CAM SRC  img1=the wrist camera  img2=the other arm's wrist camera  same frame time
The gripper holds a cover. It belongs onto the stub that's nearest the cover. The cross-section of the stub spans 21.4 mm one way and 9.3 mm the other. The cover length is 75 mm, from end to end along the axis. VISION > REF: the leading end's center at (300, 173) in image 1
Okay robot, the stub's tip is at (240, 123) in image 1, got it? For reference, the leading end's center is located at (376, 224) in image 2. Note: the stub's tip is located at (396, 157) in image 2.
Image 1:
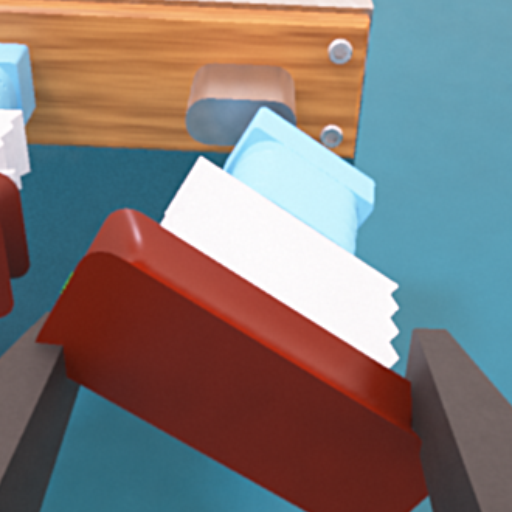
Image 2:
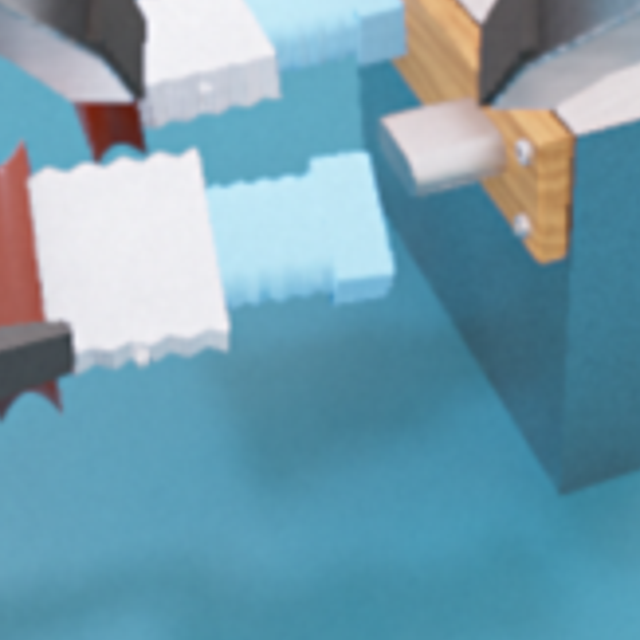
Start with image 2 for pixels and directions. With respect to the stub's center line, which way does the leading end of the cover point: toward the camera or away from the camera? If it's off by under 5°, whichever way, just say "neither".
neither
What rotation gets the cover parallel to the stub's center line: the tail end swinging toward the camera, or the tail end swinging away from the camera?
Toward
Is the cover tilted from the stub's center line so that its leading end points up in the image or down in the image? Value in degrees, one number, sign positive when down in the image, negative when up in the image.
7
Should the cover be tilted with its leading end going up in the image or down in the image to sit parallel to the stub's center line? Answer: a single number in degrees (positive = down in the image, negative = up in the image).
-7
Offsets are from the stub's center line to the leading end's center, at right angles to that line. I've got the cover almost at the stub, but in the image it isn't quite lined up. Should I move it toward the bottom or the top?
top
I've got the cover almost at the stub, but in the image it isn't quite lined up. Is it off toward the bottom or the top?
bottom
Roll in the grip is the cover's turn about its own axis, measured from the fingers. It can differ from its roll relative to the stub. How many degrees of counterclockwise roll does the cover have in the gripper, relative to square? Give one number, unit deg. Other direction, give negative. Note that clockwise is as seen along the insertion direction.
-30
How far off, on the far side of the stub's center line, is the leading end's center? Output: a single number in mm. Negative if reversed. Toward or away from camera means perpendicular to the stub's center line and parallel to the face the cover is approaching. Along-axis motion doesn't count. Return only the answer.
-5.6
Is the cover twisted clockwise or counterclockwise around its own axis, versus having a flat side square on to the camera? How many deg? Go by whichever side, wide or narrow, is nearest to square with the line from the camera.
Counterclockwise, 22°
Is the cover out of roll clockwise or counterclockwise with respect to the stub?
Clockwise
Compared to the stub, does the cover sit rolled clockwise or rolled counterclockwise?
Clockwise
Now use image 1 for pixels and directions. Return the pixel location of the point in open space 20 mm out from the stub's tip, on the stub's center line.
(237, 168)
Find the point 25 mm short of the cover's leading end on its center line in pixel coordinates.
(287, 230)
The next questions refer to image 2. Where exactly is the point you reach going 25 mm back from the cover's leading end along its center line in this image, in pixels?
(248, 243)
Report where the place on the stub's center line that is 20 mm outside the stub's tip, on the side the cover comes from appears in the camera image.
(301, 182)
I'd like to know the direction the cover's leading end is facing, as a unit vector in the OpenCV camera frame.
[0.97, -0.14, 0.18]
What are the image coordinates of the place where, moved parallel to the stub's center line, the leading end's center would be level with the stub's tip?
(419, 212)
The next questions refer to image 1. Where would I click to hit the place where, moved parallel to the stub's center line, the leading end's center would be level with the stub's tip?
(299, 153)
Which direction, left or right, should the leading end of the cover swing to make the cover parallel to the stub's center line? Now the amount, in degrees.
Left, 6°
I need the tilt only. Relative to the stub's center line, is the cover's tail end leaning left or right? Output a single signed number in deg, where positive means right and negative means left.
-6
